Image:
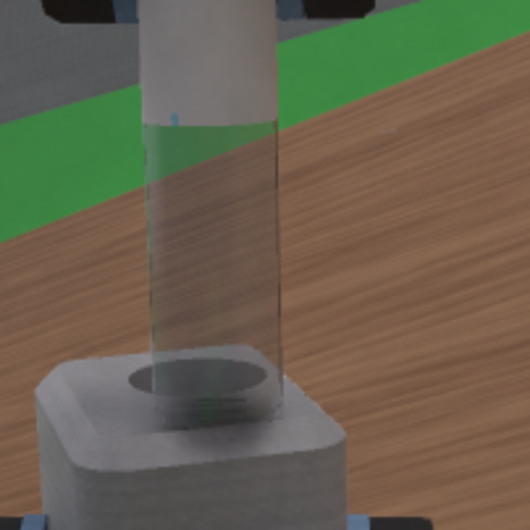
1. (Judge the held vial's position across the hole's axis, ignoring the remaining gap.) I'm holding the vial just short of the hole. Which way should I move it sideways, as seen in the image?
Left.
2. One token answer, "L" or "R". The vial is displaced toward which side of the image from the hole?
R
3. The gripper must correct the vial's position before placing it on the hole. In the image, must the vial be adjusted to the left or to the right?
To the left
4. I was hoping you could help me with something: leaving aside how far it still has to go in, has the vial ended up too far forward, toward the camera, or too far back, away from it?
forward
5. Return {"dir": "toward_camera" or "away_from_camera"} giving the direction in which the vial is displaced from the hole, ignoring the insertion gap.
{"dir": "toward_camera"}
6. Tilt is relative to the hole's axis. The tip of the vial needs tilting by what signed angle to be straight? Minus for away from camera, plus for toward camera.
-2°
